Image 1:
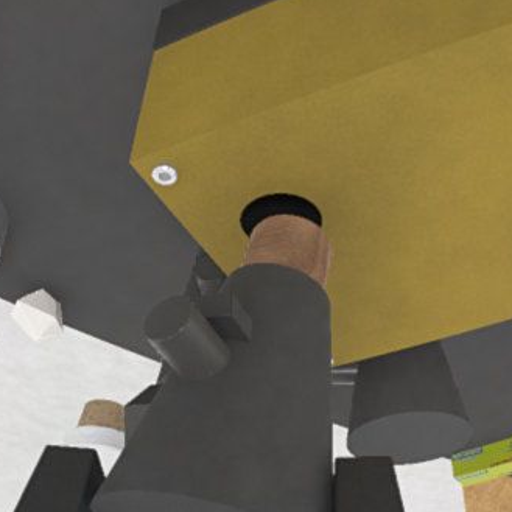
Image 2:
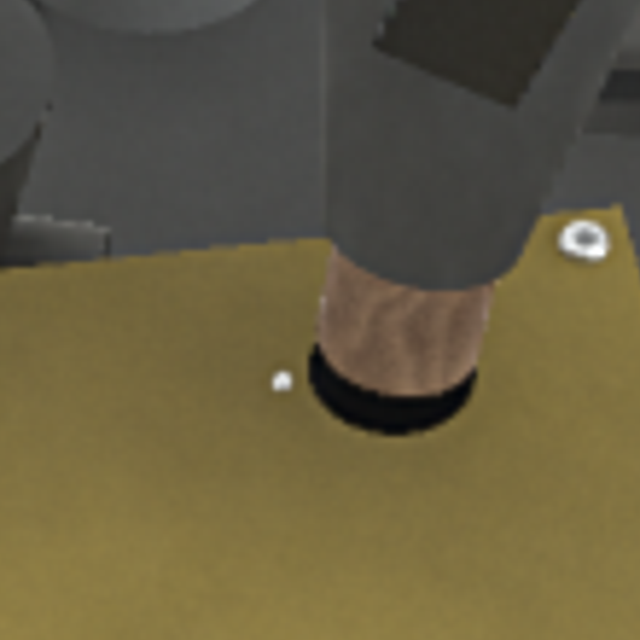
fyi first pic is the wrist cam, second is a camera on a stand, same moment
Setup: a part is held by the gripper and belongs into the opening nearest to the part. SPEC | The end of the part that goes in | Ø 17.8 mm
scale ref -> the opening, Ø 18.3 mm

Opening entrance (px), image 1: (281, 221)
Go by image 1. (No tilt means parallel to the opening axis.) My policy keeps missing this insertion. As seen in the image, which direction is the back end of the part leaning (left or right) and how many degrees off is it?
Left, 11.7 degrees
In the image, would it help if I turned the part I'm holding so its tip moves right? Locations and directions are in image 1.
No
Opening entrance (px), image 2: (392, 370)
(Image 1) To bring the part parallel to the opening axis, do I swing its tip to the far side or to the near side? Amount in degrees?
3.3 deg to the near side
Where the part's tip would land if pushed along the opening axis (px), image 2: (391, 388)
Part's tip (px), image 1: (292, 243)
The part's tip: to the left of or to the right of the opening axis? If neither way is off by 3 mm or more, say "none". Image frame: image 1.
none
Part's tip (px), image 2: (396, 345)
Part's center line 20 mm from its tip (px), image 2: (429, 195)
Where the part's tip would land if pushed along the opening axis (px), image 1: (291, 219)
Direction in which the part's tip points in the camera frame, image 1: [0.16, -0.66, 0.73]
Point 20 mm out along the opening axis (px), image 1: (281, 294)
